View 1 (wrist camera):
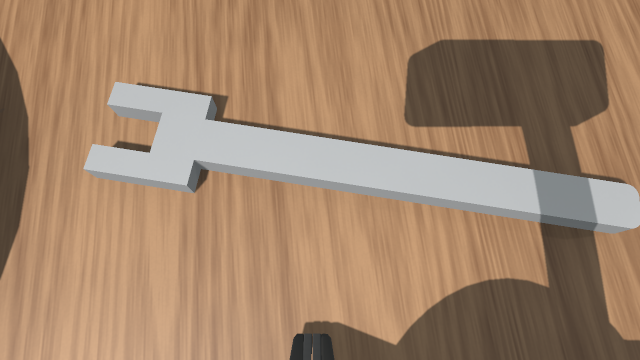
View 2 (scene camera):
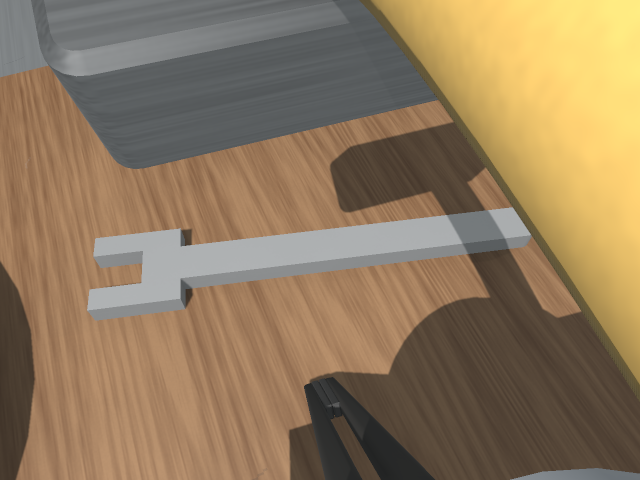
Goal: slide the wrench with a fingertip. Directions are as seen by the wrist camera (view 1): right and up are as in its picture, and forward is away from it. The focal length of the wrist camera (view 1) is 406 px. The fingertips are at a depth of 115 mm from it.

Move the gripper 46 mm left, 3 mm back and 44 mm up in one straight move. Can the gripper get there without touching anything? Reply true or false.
true

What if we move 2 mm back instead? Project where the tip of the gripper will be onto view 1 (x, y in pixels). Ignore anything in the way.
(312, 342)

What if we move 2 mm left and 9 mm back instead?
(302, 352)
